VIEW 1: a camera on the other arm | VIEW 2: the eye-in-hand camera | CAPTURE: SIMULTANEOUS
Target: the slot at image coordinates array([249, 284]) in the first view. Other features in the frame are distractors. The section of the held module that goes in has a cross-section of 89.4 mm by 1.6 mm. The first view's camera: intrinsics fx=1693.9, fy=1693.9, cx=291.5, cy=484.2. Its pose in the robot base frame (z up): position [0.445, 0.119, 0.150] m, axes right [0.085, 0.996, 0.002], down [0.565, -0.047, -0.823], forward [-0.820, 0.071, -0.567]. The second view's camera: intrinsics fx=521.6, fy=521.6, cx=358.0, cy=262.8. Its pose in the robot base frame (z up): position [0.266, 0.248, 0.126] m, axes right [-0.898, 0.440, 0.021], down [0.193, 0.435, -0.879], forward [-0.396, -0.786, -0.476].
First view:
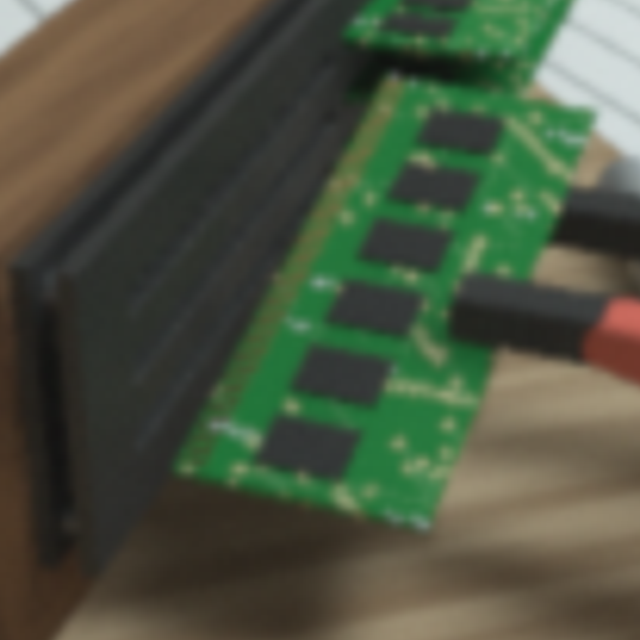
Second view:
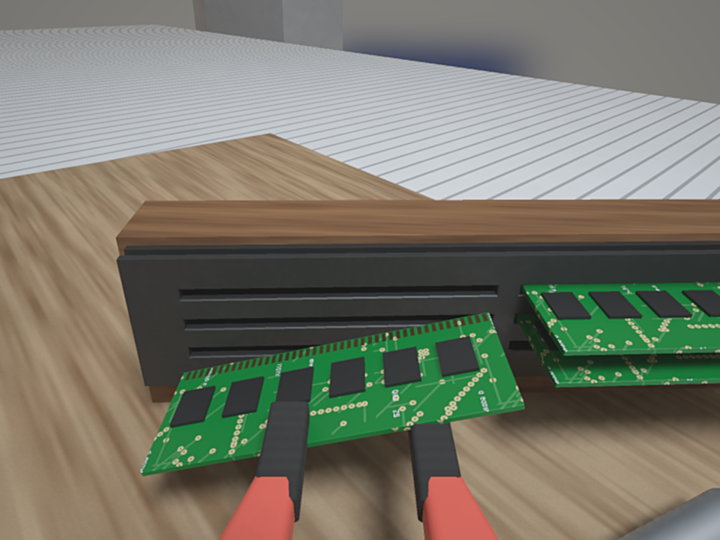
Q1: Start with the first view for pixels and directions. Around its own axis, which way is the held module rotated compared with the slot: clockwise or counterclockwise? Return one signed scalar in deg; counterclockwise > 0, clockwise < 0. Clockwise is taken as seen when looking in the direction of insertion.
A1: 15

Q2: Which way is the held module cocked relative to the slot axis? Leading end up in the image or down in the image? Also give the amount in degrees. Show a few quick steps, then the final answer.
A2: Leading end at [291, 256]
20 mm back along its center line: [419, 279]
If it were straight, that would be at [421, 275]
The difference has a component of 4.3 px down in the image
At about 6.92 px/mm, that's 4.3 / 6.92 = 0.6 mm
Its rear end leans asin(0.6 / 20) = 2° that way, so its leading end points up in the image
Answer: Up, 2°

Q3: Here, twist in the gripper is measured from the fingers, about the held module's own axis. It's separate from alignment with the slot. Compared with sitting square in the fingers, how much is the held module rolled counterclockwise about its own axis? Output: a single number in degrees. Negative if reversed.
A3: 14

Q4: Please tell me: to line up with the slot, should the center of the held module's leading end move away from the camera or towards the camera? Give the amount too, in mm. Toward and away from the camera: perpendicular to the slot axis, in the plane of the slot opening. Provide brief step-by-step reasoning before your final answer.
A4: The first view: leading end at [291, 256], slot at [249, 284]
The second view: leading end at [331, 345], slot at [341, 349]
Let g be the gap along the axis, d the offset away from the first view's camera, and s the offset downward in the first view
s ≈ -5.2 mm
In the first view it looks 5.6 mm out along the axis: 0.96 g + 0.29 d = 5.6
In the second view it looks -2.7 mm across the axis (right is positive): 0.85 d - 0.52 s = -2.7
Solving: g = 7.8 mm, d = -6.4 mm
Answer: Away, 6.4 mm

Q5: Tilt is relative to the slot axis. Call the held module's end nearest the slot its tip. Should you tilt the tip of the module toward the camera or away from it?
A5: toward

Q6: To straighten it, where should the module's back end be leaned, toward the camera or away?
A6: It should be leaned away from the camera.
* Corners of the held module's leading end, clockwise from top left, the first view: [381, 85], [382, 93], [180, 464], [179, 456]
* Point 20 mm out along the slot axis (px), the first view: [374, 304]
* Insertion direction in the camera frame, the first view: [-0.95, -0.17, 0.25]
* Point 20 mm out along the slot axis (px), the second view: [343, 395]
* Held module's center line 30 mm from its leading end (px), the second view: [325, 424]
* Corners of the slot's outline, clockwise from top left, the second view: [190, 348], [487, 342], [485, 350], [191, 357]
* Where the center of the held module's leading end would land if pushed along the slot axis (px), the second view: [331, 329]
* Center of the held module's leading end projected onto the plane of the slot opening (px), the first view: [241, 249]

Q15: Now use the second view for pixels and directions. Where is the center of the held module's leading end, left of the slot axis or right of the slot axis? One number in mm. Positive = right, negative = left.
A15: -2.8

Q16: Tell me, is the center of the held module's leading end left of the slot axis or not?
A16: Yes

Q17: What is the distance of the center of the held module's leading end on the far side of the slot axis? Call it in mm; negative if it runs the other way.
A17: -7.6
